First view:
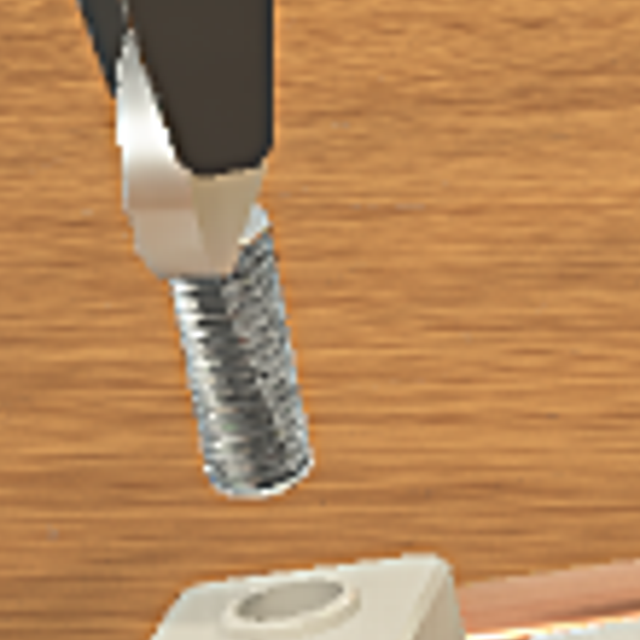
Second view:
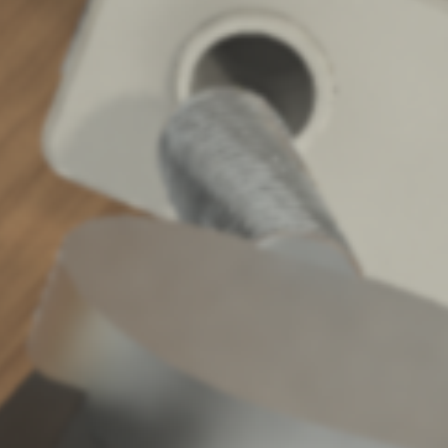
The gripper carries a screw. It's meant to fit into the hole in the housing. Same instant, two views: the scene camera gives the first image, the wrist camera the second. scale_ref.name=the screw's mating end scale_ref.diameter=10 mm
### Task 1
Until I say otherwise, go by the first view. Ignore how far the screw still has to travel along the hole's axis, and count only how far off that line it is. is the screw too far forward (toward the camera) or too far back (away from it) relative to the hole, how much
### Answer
too far back, 1.4 mm
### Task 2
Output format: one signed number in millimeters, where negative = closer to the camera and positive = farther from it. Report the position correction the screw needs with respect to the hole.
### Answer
-1.4
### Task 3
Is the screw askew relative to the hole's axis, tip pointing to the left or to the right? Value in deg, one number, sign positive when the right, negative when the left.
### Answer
-2
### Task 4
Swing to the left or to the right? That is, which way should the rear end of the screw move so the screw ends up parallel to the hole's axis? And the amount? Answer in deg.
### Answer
Left, 2°
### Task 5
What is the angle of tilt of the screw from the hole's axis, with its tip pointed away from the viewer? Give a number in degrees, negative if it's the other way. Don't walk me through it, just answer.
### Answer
14
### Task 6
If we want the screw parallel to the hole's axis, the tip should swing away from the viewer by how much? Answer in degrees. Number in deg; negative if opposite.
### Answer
-14
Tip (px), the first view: (260, 472)
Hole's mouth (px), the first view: (289, 600)
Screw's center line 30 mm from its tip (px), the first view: (209, 196)
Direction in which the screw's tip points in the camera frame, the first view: [0.02, 0.84, 0.54]
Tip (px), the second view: (221, 148)
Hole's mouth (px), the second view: (252, 93)
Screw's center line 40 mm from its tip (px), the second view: (335, 401)
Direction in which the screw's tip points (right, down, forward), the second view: [-0.25, -0.47, 0.84]
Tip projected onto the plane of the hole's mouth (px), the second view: (236, 89)
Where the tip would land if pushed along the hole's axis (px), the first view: (289, 595)
